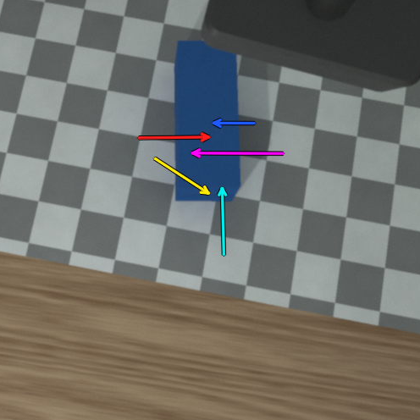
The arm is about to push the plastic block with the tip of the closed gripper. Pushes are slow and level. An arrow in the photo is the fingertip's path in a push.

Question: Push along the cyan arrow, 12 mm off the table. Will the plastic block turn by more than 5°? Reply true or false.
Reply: false
